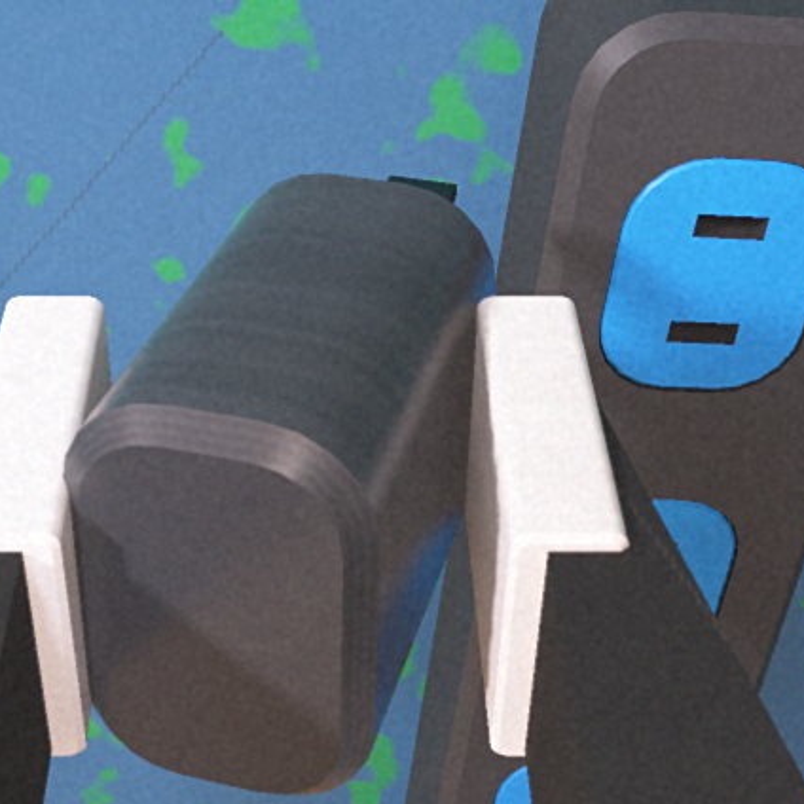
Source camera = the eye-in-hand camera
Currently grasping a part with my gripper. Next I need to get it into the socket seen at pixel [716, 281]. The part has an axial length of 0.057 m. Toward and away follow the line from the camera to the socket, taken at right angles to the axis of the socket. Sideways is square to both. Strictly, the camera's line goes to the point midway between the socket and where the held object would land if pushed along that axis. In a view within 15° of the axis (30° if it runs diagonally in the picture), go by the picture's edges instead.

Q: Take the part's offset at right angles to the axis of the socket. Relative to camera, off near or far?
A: Near
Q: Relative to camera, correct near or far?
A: Far
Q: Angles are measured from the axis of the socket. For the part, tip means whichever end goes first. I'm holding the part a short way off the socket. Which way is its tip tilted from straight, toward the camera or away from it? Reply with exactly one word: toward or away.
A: away
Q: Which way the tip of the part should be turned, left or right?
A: It should be turned to the left.
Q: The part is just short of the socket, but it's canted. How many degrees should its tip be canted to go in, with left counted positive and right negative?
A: +17°
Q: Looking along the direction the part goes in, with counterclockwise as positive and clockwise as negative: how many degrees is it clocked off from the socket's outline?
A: 5°
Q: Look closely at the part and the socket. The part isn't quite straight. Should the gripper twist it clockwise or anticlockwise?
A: clockwise
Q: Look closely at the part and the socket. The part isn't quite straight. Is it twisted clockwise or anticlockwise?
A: anticlockwise
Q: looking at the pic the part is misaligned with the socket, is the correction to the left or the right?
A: to the right
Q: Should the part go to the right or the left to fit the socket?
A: It should go to the right.
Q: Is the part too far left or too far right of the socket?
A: left
